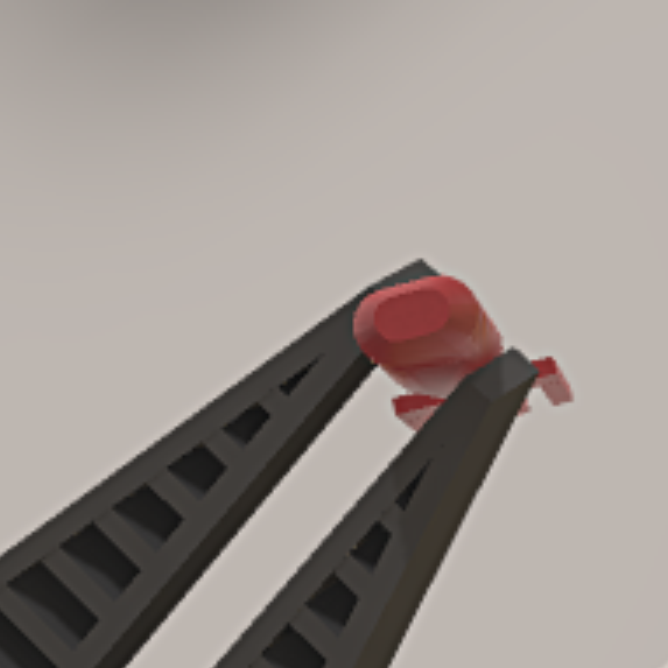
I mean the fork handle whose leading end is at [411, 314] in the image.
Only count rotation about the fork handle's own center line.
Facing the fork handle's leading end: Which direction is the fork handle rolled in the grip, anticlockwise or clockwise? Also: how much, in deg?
31 deg clockwise
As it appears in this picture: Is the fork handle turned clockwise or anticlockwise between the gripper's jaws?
clockwise
